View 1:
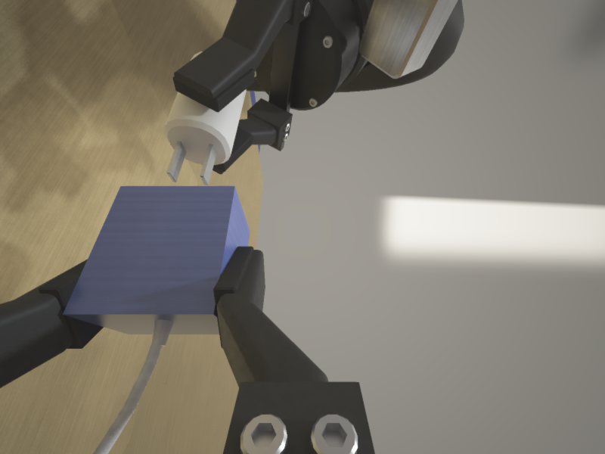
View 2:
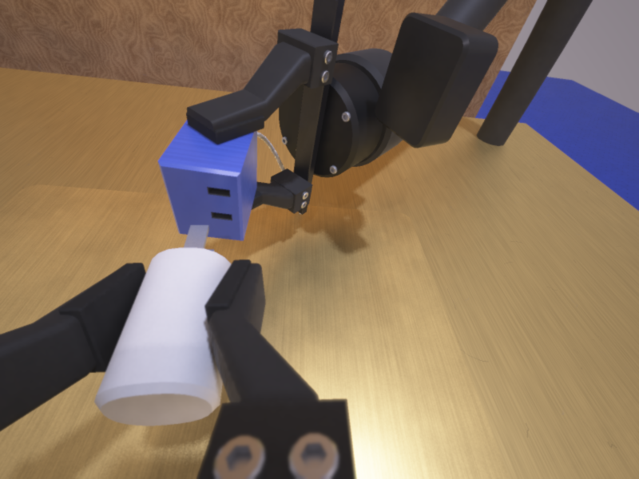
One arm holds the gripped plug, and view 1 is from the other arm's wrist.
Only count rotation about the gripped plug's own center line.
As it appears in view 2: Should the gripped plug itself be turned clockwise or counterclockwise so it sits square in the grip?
counterclockwise
